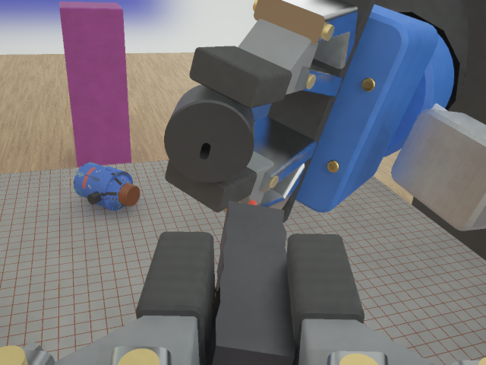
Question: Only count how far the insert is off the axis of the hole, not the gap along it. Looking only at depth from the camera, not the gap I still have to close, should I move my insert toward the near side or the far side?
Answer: Toward the near side.

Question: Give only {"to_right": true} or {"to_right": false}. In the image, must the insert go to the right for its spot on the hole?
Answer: {"to_right": false}

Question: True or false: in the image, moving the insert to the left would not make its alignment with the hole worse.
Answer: True

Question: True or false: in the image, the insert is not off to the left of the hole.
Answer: True

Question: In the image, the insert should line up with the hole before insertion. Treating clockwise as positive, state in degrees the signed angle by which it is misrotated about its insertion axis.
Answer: -6°

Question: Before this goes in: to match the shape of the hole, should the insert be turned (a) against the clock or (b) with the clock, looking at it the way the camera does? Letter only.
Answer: b

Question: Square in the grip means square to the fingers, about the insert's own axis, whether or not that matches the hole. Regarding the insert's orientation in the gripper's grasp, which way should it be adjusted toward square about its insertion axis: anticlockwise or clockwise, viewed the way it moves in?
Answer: Anticlockwise

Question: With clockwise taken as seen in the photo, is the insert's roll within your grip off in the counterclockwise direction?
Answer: No
